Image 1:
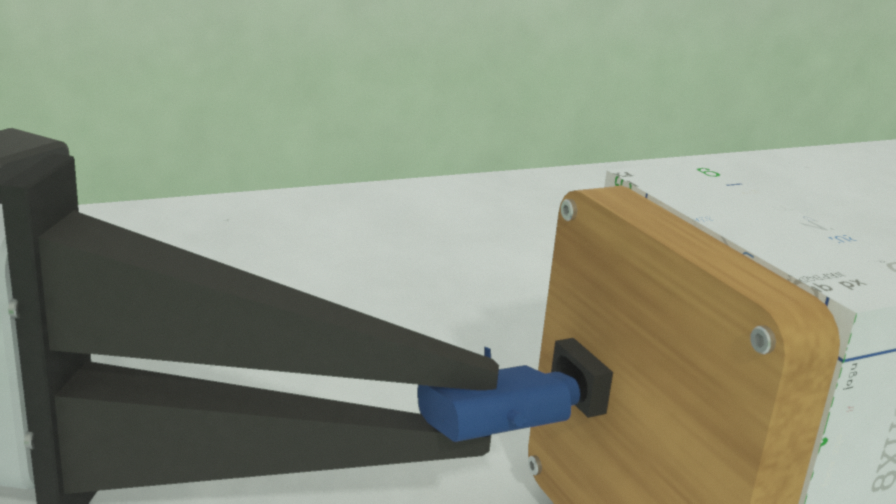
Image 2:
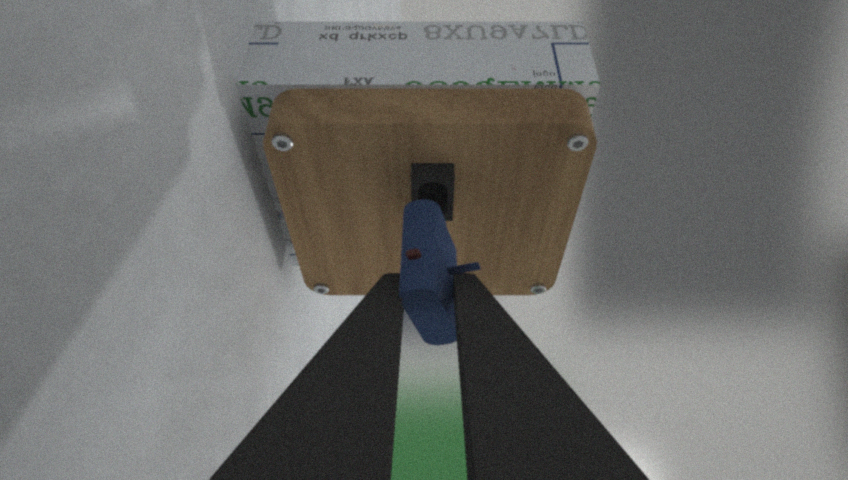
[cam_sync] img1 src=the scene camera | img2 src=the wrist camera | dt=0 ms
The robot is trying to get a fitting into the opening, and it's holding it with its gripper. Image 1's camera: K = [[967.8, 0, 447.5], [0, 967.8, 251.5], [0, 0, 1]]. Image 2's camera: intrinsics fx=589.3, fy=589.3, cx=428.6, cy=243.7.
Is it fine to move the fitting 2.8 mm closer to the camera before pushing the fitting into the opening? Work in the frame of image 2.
Not yet. Tilt the fitting's tail end 2.7° farther from the camera, pivoting on its tip. Roll it 17.3° clockwise, as seen from its tail end. Then make that move, and slide it straight in.
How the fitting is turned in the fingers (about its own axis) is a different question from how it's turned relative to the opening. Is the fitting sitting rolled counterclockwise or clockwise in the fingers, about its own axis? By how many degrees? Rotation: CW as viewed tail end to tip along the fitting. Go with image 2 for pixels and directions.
17.3° counterclockwise
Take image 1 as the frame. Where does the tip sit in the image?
(566, 387)
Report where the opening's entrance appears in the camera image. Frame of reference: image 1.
(571, 378)
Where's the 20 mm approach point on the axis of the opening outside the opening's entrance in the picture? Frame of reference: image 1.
(497, 392)
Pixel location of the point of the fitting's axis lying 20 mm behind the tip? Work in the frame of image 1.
(490, 401)
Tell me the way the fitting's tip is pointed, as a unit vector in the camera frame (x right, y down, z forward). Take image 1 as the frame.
[0.92, -0.10, 0.38]
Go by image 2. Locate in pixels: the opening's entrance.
(432, 200)
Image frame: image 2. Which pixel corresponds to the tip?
(431, 215)
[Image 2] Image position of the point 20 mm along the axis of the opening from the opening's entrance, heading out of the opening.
(432, 260)
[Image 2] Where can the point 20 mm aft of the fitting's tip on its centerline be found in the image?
(430, 274)
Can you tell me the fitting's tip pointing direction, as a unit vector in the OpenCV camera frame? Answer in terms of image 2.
[0.01, -0.76, 0.64]
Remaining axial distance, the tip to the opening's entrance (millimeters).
2.9 mm
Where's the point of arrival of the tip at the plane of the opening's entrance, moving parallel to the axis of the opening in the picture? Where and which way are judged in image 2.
(431, 207)
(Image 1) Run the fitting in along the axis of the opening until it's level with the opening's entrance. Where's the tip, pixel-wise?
(577, 385)
